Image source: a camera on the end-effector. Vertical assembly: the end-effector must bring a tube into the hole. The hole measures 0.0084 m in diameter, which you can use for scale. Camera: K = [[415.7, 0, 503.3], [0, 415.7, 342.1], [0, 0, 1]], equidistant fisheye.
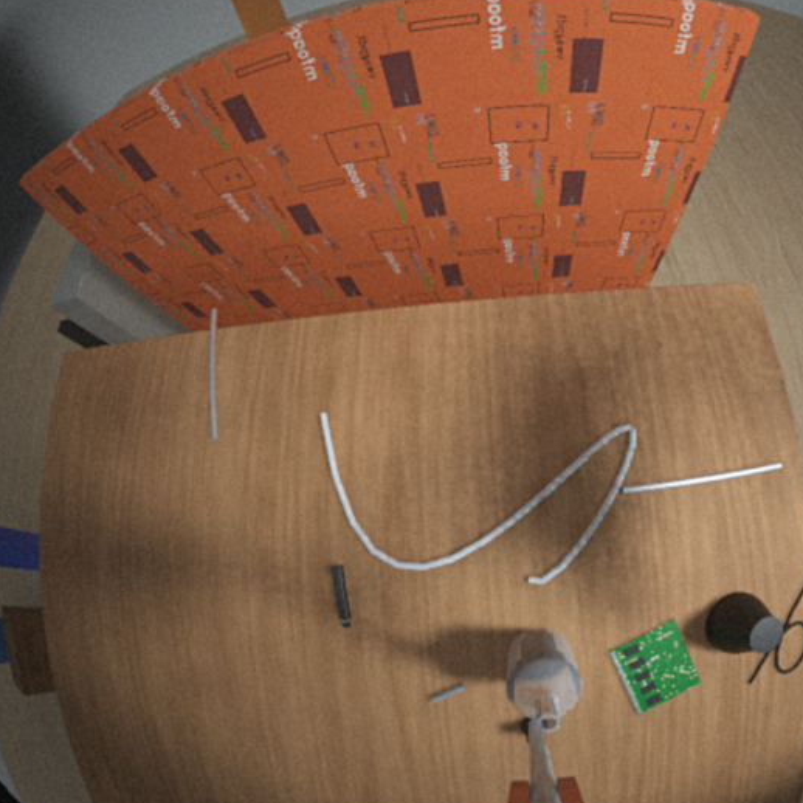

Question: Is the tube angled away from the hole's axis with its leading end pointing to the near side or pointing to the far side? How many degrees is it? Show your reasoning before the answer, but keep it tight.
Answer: Leading end at [535, 724]
50 mm back along its center line: [537, 743]
If it were straight, that would be at [538, 774]
The difference has a component of 27.9 px to the near side
At about 1.73 px/mm, that's 27.9 / 1.73 = 16.1 mm
Its tail end leans asin(16.1 / 50) = 19° that way, so its leading end points to the far side
So: Far side, 19°
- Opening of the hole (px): [548, 723]
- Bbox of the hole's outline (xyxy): [540, 717, 556, 729]
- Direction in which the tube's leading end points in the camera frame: [0.05, 0.68, 0.74]
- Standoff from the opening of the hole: 3.7 mm
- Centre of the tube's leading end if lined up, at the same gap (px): [549, 726]
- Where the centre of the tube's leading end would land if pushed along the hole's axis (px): [534, 721]
